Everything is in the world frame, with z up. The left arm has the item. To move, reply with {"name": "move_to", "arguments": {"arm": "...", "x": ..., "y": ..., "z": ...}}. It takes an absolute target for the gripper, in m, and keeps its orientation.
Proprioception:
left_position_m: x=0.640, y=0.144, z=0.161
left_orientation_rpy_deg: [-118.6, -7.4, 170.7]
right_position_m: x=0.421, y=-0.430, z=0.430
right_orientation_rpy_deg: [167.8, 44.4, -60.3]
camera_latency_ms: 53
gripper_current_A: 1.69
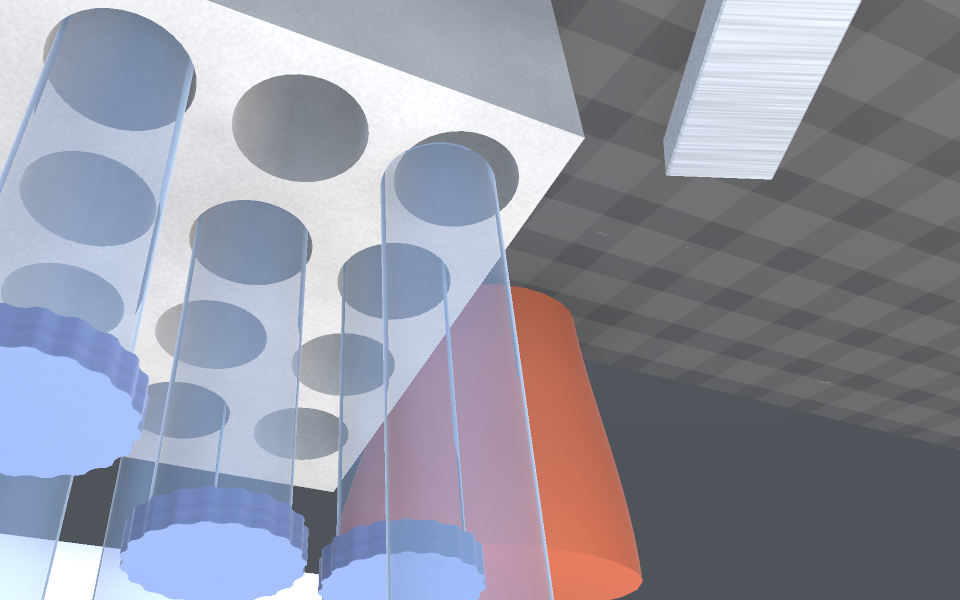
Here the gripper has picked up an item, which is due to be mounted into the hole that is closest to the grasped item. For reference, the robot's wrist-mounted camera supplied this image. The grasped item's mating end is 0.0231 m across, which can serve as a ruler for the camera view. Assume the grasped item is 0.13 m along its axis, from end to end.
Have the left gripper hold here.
{"name": "move_to", "arguments": {"arm": "left", "x": 0.640, "y": 0.144, "z": 0.161}}
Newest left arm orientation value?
[-118.6, -7.4, 170.7]
